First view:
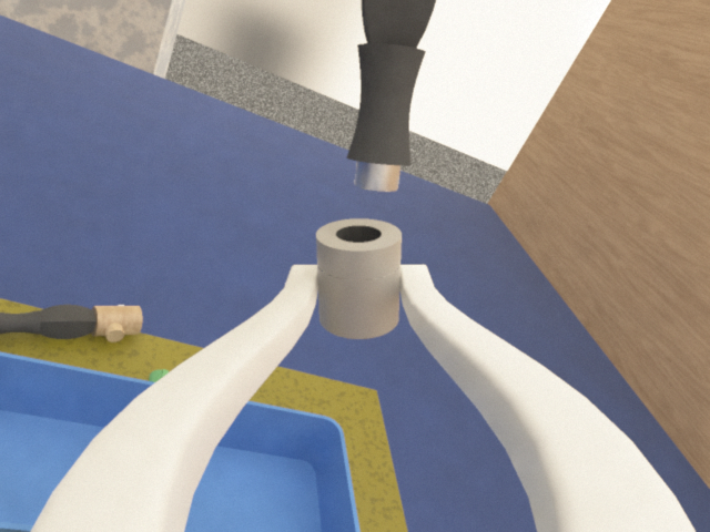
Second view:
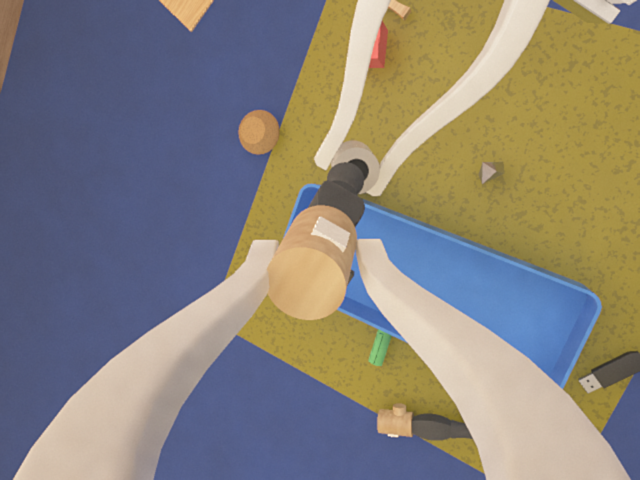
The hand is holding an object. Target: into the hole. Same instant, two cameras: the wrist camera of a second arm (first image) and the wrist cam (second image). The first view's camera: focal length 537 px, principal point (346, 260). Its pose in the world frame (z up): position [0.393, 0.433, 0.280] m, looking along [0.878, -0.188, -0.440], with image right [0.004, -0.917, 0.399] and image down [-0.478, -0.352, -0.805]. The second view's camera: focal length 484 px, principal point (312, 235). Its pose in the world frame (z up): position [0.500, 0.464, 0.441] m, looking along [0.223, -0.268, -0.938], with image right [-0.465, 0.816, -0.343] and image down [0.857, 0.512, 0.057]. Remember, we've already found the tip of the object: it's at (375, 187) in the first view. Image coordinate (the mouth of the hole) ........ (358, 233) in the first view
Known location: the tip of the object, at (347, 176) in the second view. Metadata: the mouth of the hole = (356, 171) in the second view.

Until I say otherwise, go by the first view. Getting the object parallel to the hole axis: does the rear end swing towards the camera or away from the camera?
towards
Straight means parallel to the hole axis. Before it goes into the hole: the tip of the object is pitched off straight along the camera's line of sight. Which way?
Toward the lens
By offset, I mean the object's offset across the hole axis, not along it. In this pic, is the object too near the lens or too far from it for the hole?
Too far
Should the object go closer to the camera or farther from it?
Closer
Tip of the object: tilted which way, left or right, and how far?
6° to the left
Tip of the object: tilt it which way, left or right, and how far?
6° to the right
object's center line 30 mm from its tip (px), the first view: (390, 58)
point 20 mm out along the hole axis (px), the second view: (360, 180)
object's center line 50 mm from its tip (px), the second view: (330, 218)
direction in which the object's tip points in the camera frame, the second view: [0.18, -0.40, 0.90]
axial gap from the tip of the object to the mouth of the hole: 0.0112 m
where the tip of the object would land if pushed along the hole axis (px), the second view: (345, 171)
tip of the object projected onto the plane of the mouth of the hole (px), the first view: (375, 230)
